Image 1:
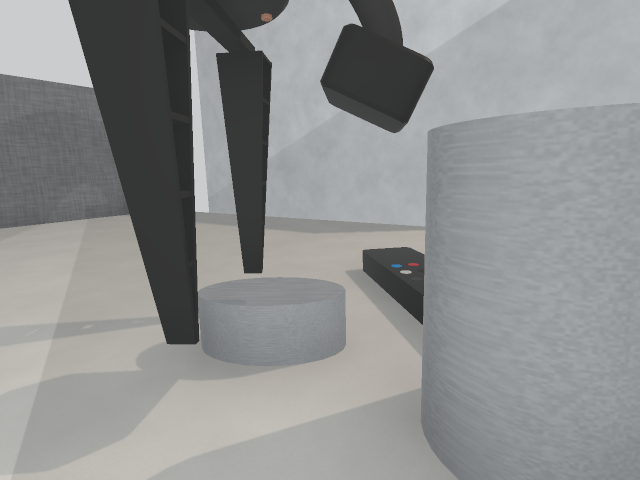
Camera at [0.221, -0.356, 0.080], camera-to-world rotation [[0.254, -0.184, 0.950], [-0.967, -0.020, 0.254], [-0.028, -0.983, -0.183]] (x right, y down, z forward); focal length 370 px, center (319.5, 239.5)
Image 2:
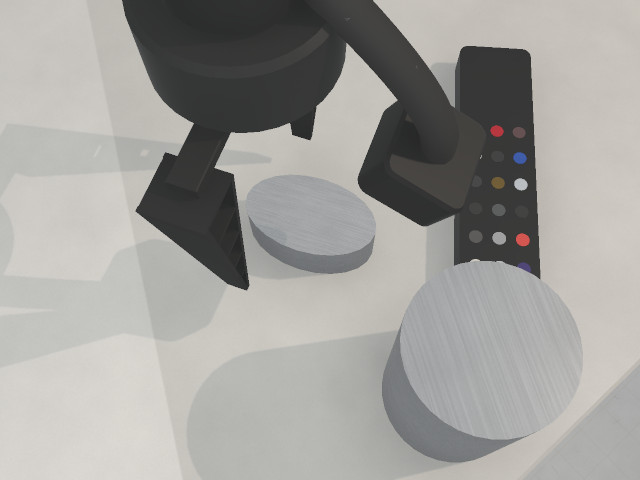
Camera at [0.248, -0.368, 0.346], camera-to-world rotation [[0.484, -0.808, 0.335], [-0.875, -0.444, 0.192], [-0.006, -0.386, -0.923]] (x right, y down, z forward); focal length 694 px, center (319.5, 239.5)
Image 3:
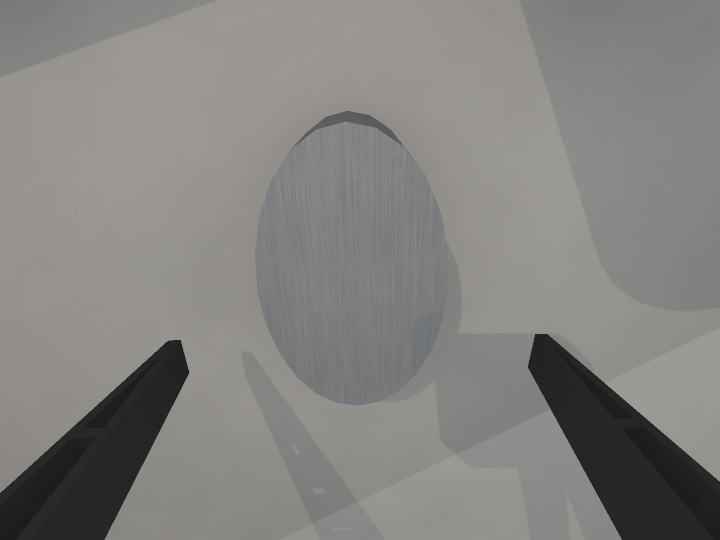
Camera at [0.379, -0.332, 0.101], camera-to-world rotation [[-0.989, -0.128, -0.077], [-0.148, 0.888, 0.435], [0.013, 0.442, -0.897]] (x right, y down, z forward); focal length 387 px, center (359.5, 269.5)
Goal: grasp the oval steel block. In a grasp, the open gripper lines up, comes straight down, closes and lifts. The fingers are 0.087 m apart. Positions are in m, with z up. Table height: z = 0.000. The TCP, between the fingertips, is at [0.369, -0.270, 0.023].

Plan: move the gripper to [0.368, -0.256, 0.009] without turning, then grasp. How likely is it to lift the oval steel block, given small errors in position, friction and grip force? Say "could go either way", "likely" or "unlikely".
unlikely
